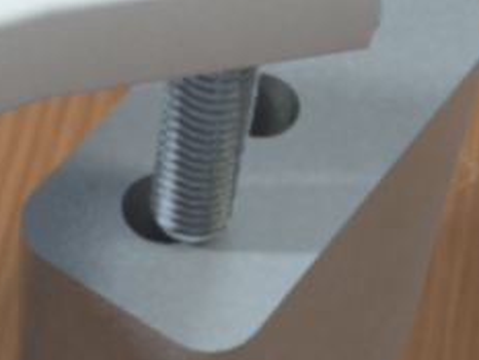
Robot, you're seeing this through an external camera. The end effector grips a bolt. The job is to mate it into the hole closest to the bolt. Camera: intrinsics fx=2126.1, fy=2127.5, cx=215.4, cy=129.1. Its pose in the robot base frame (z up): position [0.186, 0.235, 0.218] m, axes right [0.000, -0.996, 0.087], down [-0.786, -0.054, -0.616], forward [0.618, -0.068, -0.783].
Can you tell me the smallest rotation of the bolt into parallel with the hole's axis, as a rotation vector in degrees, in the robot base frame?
[0, 4, 0]
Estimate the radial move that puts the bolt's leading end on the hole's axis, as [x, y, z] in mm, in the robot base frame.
[1.1, 2.4, 0.0]
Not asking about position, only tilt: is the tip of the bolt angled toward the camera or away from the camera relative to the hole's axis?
Away
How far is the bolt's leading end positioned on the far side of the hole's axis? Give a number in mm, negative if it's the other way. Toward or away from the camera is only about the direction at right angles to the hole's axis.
-0.8
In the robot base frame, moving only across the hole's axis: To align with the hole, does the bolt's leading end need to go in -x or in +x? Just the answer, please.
+x
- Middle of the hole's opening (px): (165, 208)
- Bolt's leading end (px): (191, 207)
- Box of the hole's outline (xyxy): [121, 172, 209, 244]
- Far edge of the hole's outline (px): (169, 173)
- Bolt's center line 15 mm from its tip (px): (206, 118)
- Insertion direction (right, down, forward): [-0.09, 0.62, 0.78]
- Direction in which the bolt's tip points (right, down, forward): [-0.09, 0.56, 0.83]
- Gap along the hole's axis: 1.7 mm
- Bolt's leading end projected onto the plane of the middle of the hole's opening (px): (190, 218)
